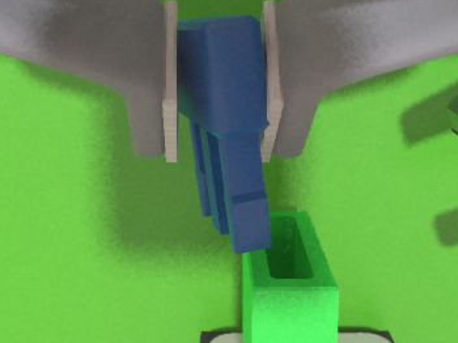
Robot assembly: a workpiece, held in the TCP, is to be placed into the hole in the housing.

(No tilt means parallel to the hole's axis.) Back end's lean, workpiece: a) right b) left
b

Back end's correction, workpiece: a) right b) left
a

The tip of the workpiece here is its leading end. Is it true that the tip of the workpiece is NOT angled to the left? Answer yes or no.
yes

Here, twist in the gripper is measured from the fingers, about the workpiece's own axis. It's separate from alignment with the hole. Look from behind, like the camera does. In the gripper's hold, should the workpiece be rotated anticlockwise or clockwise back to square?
It should be rotated clockwise by 12 degrees.

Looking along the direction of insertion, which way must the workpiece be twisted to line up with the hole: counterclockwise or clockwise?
clockwise

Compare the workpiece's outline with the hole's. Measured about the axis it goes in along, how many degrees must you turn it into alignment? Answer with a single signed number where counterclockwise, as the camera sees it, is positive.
-15 degrees

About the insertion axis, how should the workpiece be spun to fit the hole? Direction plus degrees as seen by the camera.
CW 15°

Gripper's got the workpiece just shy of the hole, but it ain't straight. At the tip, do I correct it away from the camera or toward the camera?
Away

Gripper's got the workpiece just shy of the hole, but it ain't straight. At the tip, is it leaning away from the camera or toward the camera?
Toward

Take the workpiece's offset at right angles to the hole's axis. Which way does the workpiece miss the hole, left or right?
left
